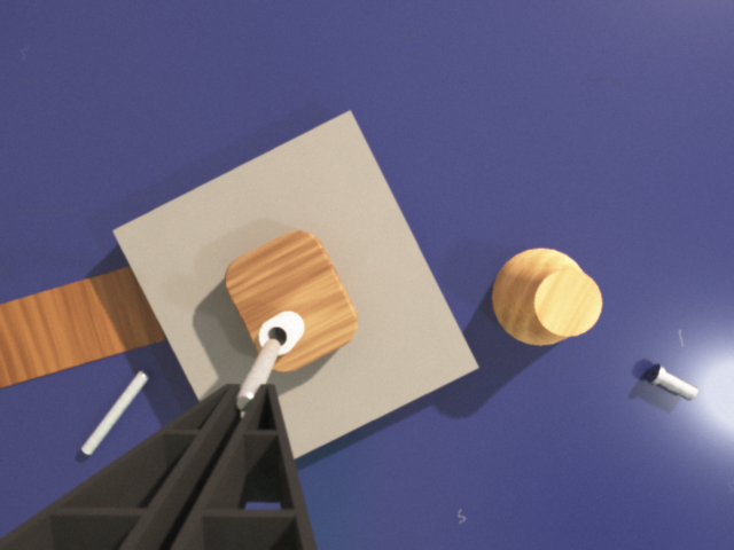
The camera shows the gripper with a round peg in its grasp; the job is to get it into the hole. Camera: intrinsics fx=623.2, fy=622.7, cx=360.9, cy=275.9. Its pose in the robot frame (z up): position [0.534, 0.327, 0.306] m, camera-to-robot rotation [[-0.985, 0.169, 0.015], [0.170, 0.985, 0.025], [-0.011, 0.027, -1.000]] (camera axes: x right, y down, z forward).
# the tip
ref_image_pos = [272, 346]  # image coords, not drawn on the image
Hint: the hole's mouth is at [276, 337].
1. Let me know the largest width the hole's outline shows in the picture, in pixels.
21

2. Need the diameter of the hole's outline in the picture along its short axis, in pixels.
21

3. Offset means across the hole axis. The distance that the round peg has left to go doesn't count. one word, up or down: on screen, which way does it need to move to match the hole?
up

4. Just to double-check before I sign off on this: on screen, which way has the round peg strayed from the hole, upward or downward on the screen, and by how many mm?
Downward, 1 mm

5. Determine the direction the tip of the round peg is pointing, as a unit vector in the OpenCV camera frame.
[0.02, -0.21, 0.98]

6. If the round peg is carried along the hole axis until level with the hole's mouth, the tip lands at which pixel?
[278, 340]

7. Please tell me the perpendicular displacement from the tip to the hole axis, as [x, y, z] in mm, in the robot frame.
[0.5, -1.2, 0.0]

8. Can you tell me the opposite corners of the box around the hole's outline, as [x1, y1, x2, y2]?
[266, 326, 287, 347]

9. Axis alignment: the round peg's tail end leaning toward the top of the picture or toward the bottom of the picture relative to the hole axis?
down

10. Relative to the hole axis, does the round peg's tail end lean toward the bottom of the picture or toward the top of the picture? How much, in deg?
11 deg down

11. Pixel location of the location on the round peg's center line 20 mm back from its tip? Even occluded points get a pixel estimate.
[260, 370]

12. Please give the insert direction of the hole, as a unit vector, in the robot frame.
[0.00, 0.00, -1.00]

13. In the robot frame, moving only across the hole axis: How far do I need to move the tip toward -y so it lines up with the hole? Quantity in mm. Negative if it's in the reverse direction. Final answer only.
1

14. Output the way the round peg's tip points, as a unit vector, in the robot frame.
[-0.04, -0.18, -0.98]

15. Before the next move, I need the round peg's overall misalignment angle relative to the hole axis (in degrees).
11
